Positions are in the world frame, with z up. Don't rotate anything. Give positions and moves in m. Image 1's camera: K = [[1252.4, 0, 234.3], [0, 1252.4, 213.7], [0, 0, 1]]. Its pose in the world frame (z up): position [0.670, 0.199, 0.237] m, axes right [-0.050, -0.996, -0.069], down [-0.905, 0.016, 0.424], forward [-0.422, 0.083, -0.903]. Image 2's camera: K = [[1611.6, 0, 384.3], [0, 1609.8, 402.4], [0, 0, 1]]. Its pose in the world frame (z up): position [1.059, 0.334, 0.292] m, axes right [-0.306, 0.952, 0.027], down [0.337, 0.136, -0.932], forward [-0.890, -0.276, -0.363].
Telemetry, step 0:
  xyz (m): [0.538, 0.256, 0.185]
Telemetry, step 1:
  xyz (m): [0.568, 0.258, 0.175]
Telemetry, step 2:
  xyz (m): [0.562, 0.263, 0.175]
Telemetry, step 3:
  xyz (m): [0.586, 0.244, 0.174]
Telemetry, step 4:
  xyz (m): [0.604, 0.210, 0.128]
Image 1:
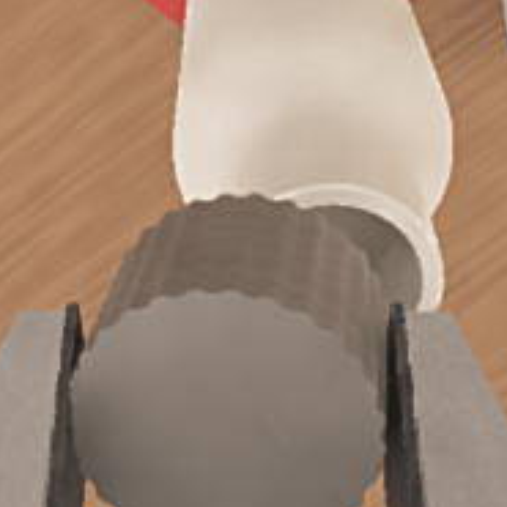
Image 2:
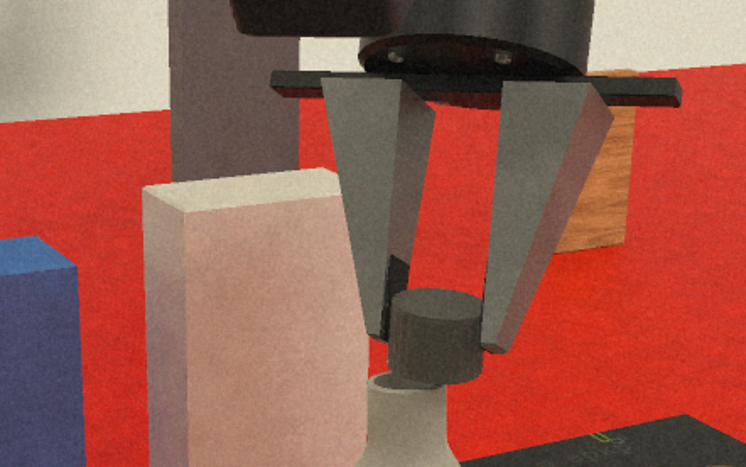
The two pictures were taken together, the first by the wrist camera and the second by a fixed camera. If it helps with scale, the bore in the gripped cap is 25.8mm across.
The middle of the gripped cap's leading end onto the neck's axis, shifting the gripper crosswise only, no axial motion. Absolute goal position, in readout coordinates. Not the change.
[0.605, 0.201, 0.127]
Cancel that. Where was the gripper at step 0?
[0.538, 0.256, 0.185]
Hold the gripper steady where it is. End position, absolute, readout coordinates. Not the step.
[0.604, 0.210, 0.128]
